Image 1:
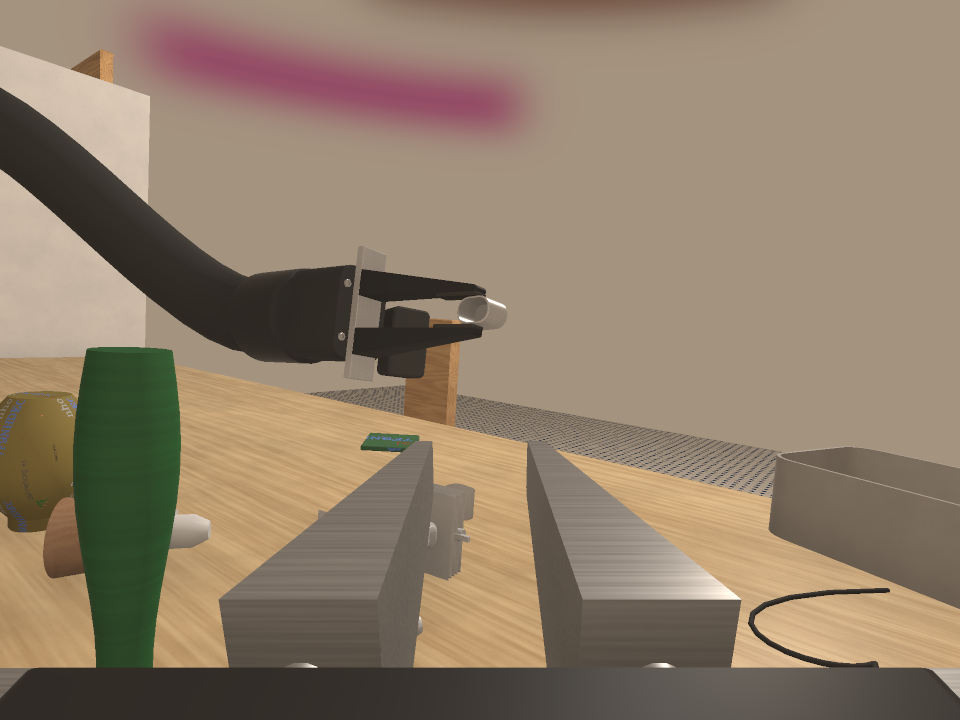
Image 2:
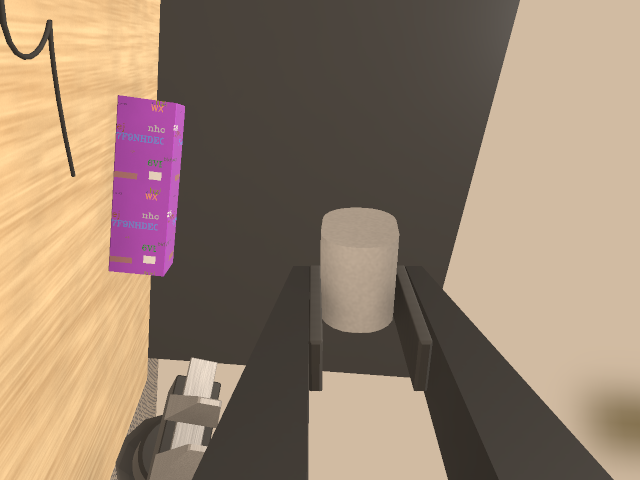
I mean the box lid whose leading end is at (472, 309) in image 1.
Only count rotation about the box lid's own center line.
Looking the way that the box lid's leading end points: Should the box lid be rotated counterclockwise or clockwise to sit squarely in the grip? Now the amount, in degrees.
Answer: Counterclockwise, 4°

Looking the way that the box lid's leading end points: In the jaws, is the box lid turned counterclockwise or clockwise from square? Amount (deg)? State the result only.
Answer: Clockwise, 4°

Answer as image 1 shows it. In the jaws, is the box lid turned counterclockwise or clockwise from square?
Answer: Counterclockwise

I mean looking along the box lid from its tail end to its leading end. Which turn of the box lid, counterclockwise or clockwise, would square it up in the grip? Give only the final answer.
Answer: Counterclockwise

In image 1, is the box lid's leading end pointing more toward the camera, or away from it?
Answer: Toward
